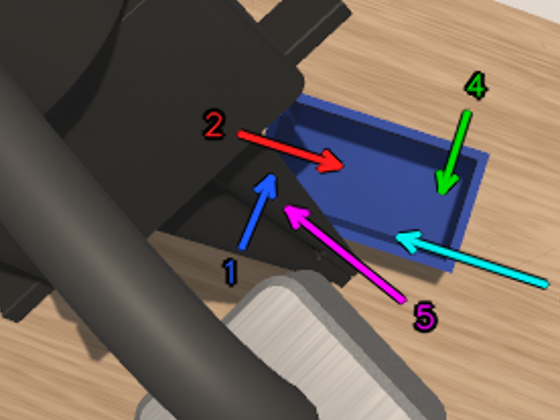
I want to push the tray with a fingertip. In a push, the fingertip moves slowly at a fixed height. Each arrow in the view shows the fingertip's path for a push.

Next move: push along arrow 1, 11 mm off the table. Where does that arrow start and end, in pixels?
From (242, 247) to (271, 178)

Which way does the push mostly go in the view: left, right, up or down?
up

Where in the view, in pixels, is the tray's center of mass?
(370, 179)

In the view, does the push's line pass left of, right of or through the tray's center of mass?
Left of it

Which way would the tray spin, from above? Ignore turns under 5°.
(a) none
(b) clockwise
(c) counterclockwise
b
